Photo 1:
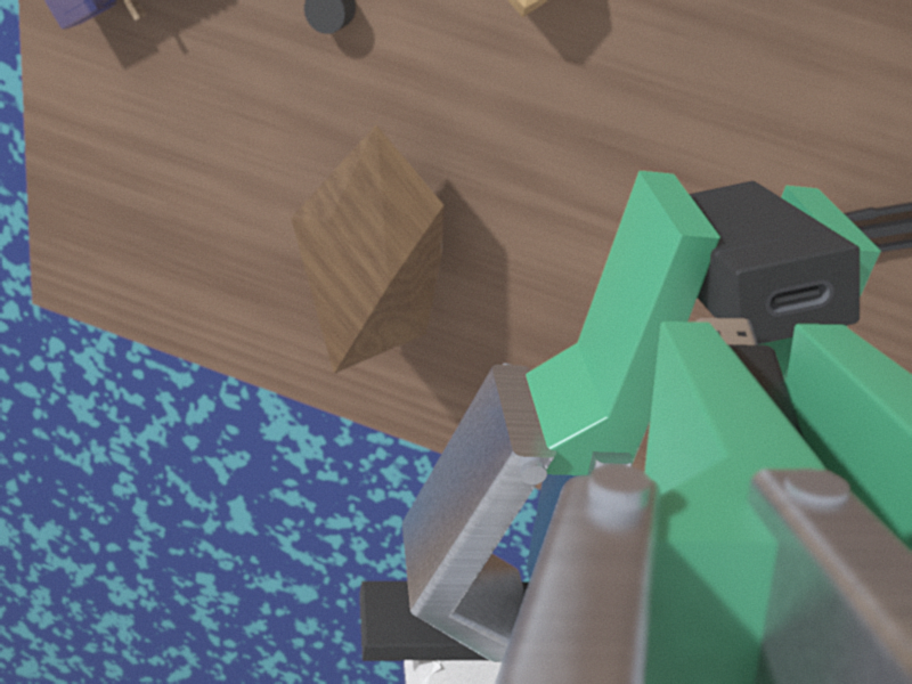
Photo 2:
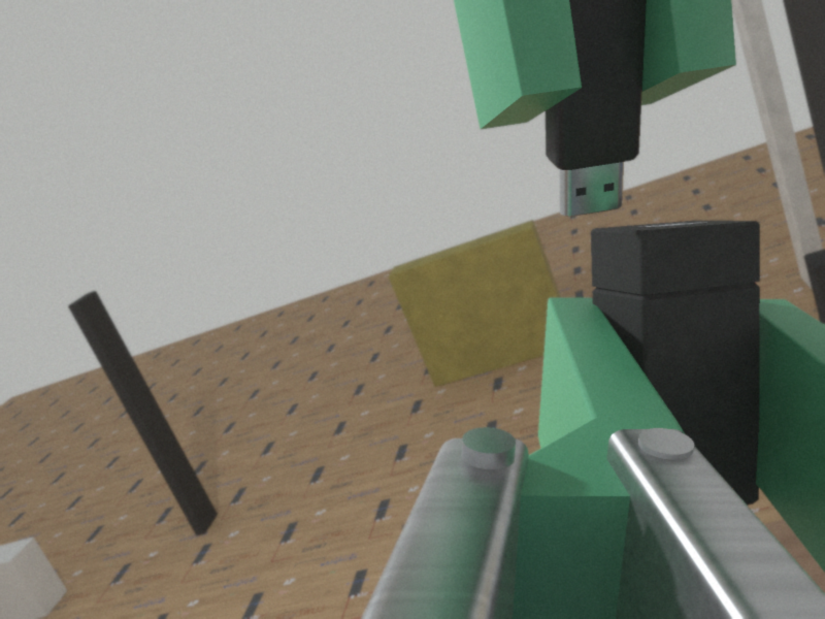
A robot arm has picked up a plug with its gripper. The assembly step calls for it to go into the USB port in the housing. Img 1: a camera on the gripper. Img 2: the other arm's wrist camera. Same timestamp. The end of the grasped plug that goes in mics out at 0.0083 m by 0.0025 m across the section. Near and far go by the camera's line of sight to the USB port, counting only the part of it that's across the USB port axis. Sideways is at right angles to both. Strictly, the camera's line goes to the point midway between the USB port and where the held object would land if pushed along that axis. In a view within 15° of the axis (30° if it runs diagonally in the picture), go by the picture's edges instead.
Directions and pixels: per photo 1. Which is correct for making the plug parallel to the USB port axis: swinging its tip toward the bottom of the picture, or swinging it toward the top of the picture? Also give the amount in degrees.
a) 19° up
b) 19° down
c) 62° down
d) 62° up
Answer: b
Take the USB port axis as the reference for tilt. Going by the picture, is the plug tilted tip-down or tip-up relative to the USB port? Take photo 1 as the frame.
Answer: tip-up
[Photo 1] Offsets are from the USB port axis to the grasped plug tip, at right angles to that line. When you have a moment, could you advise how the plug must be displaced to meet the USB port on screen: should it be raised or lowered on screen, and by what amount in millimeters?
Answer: Raised, 10.1 mm
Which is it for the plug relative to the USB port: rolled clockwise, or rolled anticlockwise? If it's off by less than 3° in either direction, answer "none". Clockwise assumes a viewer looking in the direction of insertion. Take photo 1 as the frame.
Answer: clockwise
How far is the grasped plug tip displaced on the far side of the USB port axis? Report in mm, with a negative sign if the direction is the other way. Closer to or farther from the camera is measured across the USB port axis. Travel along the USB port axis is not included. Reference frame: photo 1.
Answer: -7.6
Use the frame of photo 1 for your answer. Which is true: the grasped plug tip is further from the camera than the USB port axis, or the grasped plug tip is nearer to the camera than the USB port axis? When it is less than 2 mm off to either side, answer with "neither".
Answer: nearer
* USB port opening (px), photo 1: (799, 298)
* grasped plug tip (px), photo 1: (722, 323)
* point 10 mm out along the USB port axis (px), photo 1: (831, 325)
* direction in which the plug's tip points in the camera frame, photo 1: [0.02, -0.71, 0.70]
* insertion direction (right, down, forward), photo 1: [-0.08, -0.41, 0.91]
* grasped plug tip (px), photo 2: (591, 210)
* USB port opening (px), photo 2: (673, 224)
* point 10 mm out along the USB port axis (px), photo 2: (672, 149)
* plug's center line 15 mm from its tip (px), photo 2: (592, 94)
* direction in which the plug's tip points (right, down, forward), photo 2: [0.10, 0.86, 0.49]
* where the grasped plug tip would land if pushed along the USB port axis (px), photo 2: (591, 231)
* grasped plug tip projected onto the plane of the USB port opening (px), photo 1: (715, 316)
